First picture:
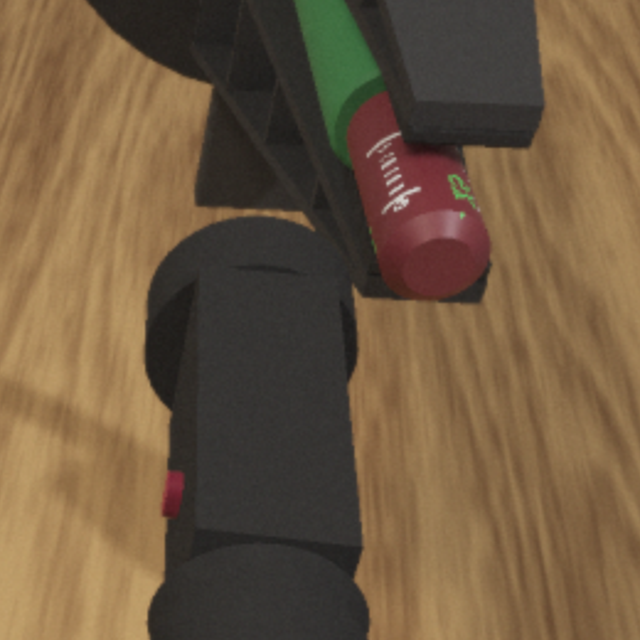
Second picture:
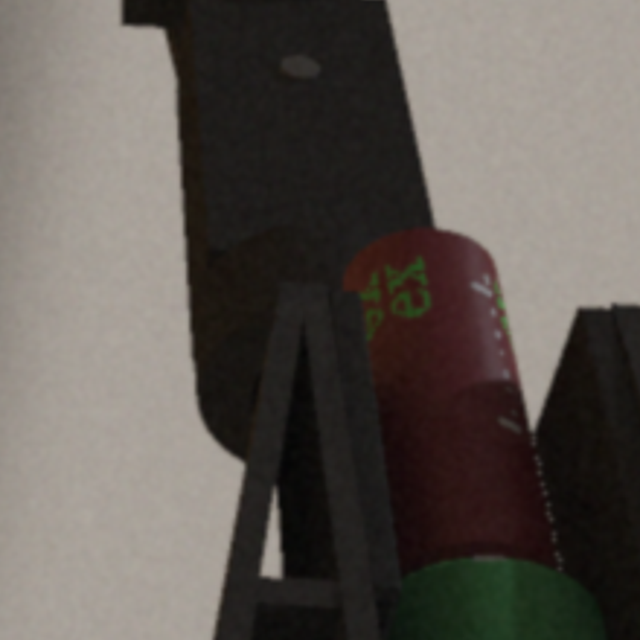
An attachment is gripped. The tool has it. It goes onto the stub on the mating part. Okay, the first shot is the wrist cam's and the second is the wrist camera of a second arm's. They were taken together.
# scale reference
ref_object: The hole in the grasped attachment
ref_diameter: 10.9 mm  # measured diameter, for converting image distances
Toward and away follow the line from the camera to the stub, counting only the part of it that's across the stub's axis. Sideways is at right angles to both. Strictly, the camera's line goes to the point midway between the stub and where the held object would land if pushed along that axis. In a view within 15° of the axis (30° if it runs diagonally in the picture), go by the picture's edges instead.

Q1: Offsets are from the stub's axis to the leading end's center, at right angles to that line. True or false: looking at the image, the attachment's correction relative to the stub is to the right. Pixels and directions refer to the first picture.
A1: True
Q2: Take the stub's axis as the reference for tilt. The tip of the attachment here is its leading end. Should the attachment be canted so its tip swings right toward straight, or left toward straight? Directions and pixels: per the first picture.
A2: Left
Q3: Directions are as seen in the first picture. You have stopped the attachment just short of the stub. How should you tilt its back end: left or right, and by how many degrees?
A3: Right, 3.7°
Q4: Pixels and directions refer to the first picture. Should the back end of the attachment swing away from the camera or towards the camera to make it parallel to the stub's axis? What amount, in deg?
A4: Away, 1.7 degrees
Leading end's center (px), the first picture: [248, 301]
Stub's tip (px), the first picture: [438, 266]
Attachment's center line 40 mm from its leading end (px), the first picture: [255, 576]
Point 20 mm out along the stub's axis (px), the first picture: [477, 390]
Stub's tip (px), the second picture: [416, 262]
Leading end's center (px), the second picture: [325, 395]
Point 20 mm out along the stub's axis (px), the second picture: [384, 73]
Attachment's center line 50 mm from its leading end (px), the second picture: [274, 19]
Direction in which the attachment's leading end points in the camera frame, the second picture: [-0.08, 0.61, -0.79]
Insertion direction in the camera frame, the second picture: [-0.08, 0.66, -0.75]
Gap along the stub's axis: 3.1 mm
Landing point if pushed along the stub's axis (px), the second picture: [329, 427]
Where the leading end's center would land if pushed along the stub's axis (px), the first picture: [245, 284]
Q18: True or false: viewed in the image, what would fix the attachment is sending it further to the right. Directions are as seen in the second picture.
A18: True
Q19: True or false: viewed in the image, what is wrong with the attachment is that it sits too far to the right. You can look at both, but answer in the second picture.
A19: False
